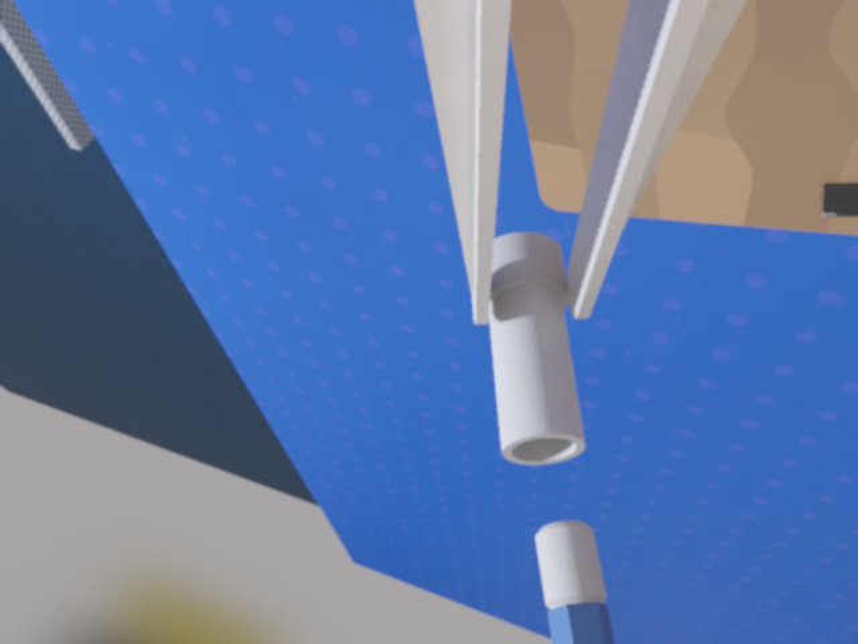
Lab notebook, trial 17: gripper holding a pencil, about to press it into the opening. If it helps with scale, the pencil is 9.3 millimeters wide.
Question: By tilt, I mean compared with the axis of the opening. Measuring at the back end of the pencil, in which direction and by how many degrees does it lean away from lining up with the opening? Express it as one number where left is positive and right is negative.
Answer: -2°

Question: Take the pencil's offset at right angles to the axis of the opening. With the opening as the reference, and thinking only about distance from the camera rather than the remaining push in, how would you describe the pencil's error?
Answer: Further from the camera than the target

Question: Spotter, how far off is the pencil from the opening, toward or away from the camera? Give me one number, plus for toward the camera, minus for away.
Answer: -1 mm

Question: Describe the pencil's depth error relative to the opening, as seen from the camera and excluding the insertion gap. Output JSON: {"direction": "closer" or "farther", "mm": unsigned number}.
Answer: {"direction": "farther", "mm": 1}

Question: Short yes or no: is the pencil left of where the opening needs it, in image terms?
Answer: No

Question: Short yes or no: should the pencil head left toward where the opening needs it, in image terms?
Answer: Yes

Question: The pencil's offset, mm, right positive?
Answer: 2 mm
